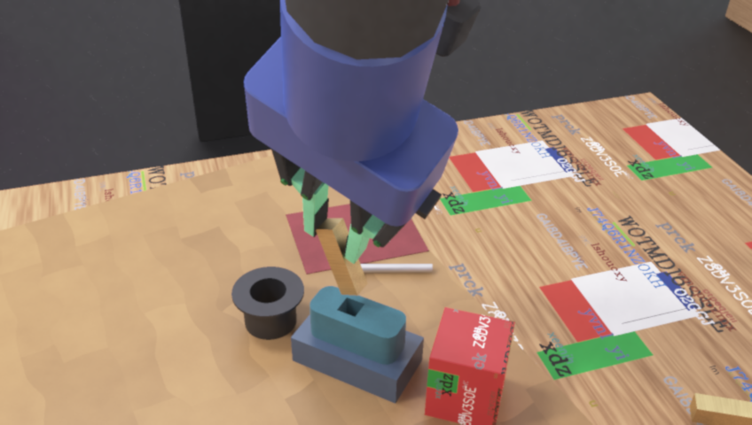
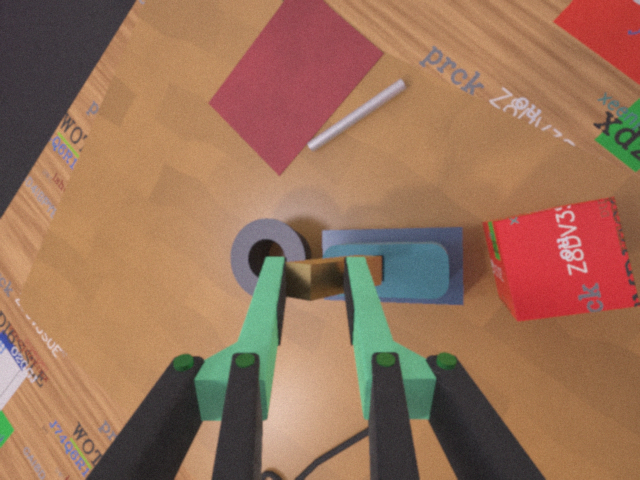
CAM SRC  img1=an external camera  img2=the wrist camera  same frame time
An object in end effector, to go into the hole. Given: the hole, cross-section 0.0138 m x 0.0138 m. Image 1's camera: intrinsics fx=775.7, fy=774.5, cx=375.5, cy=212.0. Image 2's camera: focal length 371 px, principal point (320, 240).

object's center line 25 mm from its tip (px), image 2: (338, 274)
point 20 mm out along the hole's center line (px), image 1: (350, 285)
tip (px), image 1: (354, 289)

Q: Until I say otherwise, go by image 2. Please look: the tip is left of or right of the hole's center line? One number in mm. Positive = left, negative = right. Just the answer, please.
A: -2.1

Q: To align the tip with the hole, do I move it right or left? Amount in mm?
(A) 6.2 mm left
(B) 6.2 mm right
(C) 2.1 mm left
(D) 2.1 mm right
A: C
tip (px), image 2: (369, 269)
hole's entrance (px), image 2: (371, 268)
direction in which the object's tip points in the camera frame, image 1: [0.30, 0.85, 0.43]

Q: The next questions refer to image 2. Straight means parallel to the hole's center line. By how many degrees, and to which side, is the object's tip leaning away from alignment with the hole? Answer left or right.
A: 21 degrees, right

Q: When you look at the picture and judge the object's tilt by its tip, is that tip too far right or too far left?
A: The tip is too far right.
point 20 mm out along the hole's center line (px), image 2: (363, 273)

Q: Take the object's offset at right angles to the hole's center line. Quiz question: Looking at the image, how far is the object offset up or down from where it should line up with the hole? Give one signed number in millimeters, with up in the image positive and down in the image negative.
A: +1.4 mm

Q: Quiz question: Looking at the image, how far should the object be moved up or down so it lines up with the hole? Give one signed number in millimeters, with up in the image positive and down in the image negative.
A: -1.4 mm
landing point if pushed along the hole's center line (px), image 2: (375, 265)
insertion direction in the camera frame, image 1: [-0.02, 0.79, 0.61]
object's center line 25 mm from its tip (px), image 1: (342, 257)
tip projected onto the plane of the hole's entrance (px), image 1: (354, 306)
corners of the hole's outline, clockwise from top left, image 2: (358, 255), (384, 255), (384, 281), (358, 281)
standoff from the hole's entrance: 16.4 mm
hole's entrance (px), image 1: (350, 307)

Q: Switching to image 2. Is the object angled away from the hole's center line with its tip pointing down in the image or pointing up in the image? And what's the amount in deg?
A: 0°

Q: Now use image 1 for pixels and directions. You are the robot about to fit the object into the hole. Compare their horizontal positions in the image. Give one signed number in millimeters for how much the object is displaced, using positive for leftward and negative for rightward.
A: -2.5 mm
